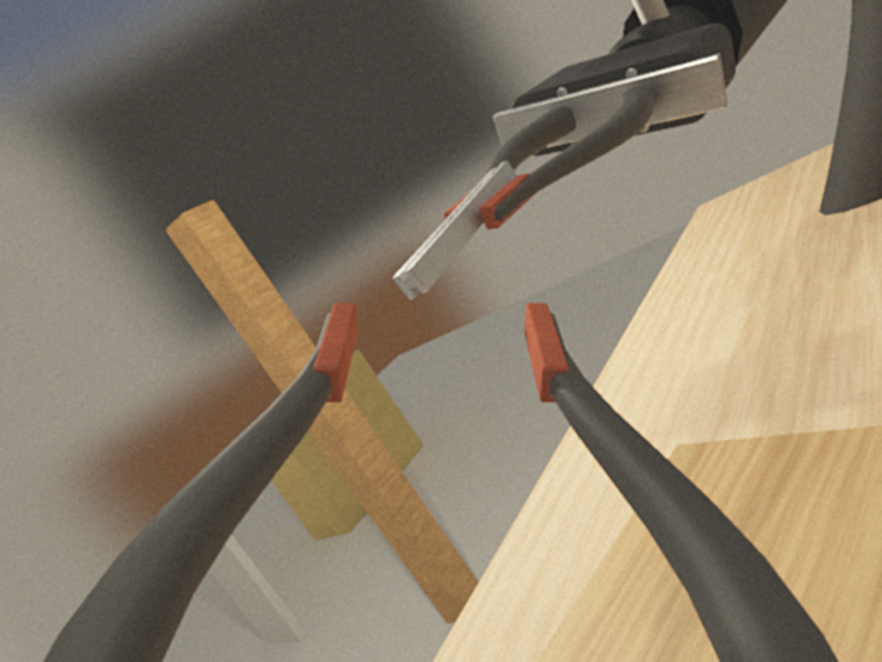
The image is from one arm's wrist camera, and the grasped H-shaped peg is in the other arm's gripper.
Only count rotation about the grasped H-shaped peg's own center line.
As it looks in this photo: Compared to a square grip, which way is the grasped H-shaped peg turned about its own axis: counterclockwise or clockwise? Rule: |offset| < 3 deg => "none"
Counterclockwise
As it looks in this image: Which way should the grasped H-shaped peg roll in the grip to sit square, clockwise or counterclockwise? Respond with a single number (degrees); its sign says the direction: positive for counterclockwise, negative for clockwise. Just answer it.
-17
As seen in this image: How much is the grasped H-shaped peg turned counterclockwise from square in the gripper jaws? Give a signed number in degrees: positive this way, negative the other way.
17
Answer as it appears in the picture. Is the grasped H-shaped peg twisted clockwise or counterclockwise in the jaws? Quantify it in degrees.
Counterclockwise, 17 deg
